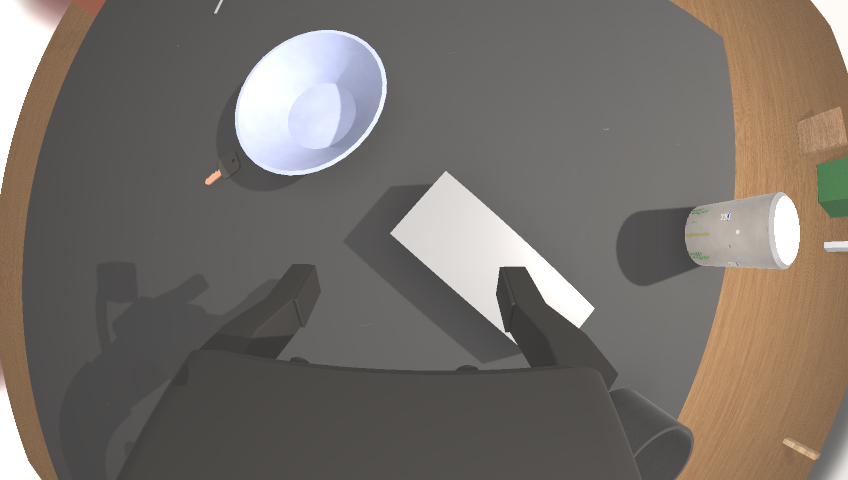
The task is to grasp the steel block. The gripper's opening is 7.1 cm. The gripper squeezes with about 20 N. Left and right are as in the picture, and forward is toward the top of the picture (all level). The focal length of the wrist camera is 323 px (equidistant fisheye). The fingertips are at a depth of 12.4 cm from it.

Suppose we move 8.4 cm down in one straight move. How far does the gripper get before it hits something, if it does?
All the way

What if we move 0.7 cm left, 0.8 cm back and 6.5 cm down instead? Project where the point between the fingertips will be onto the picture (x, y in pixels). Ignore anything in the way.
(402, 283)

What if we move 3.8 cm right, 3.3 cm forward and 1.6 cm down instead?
(494, 200)

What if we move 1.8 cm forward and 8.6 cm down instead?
(416, 240)

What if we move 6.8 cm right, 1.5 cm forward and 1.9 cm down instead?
(556, 242)

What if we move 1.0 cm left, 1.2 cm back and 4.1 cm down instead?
(393, 296)

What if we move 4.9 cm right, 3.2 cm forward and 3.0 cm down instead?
(511, 208)

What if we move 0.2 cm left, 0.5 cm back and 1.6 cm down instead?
(404, 289)

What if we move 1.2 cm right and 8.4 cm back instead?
(435, 461)
